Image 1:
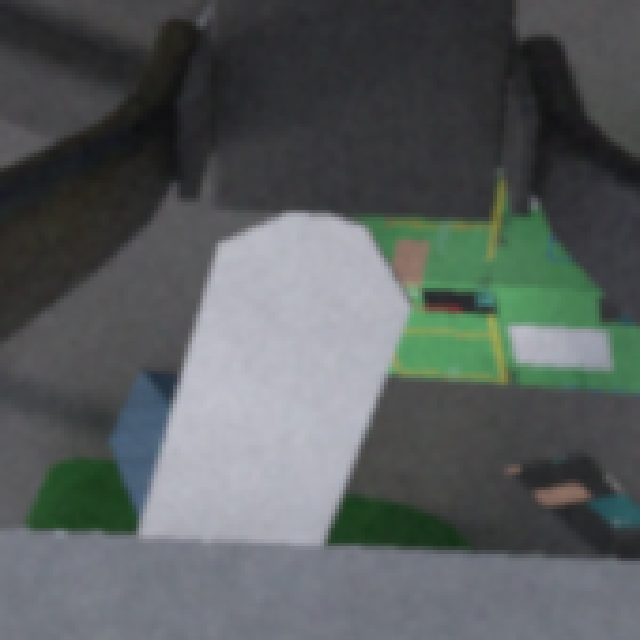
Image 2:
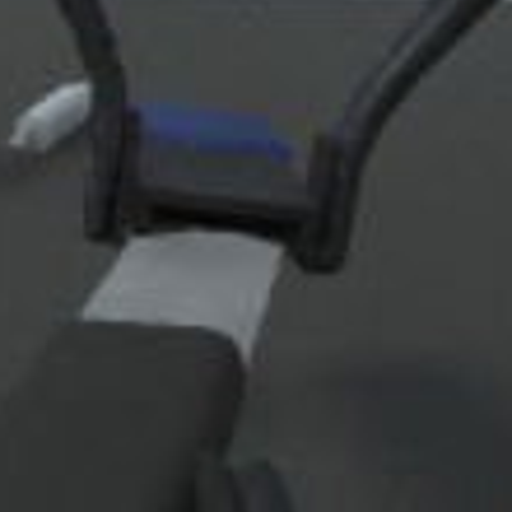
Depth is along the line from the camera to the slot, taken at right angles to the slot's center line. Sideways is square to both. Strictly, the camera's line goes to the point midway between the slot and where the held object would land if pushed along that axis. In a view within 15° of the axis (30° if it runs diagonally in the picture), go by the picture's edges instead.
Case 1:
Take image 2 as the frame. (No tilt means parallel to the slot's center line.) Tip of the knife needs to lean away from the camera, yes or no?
No
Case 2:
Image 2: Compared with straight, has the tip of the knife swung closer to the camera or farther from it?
farther
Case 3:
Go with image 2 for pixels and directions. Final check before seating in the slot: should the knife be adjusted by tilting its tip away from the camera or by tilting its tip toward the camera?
It should be adjusted by tilting its tip 6.2° toward the camera.
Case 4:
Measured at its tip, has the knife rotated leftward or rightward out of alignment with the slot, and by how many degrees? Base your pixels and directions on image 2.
Rightward, 11.4°
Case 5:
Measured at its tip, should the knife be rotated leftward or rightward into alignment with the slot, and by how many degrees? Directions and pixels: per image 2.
Leftward, 11.4°
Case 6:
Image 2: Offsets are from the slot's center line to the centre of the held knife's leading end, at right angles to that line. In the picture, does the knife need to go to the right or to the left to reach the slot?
It needs to go to the right.
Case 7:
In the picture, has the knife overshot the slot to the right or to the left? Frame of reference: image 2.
It has overshot to the left.
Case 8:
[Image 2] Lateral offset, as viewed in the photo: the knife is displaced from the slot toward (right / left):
Left
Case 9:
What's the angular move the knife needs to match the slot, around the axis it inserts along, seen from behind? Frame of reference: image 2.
7.5 degrees clockwise
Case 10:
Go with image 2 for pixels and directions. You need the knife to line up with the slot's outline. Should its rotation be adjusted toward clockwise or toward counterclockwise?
It should be adjusted toward clockwise.
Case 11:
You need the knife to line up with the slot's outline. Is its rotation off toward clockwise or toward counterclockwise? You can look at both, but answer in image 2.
It's off toward counterclockwise.
